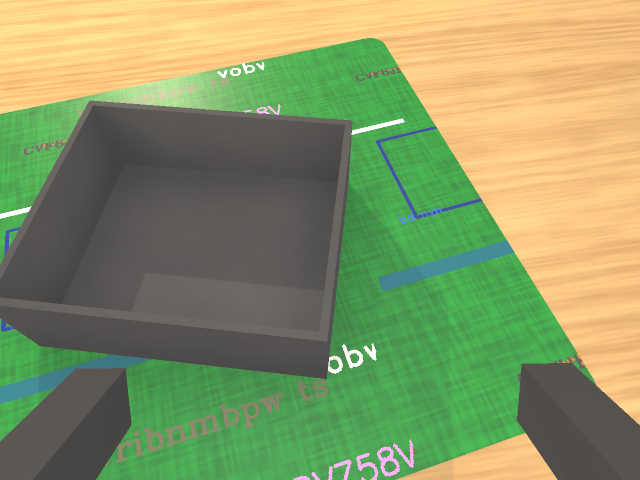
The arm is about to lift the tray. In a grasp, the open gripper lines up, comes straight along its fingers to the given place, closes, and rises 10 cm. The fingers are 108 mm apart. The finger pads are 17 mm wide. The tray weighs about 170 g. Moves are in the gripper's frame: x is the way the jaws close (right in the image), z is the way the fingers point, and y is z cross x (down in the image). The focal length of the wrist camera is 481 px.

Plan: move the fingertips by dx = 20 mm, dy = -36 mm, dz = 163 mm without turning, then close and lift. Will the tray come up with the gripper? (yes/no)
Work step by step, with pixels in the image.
Open fingertips: [263, 194] and [445, 191]
Their height above the table: 30 mm
Way in: clear.
The fingers overlap it by 44 mm from their tips.
Width at the pads: 8 mm
Once gripped, the pads press on it head-on.
Weight: about 170 g
Center of mass: [203, 238]
The pads can hold that.
Answer: yes

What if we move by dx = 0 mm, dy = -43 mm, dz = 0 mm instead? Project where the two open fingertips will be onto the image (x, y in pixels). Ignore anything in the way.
[113, 243] and [530, 237]

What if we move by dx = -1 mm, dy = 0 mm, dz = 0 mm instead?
[127, 394] and [515, 390]
